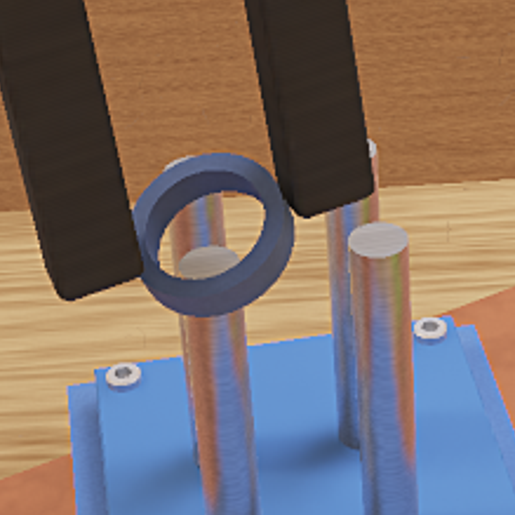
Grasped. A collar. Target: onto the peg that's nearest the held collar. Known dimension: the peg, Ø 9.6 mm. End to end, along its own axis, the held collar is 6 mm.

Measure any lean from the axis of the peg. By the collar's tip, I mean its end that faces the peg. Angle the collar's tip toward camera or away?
toward
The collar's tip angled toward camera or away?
away
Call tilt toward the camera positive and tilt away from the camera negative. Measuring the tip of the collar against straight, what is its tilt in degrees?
-23°
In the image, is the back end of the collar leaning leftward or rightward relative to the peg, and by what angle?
Leftward, 15°
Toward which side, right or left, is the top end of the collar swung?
left
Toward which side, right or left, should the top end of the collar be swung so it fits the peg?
right
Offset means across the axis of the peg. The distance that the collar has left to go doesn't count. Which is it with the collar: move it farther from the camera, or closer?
Move it farther from the camera, 4.4 mm.
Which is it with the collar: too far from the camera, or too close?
Too close to the camera, 4.4 mm.
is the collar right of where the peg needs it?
yes
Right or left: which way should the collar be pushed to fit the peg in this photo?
It should be pushed to the left.
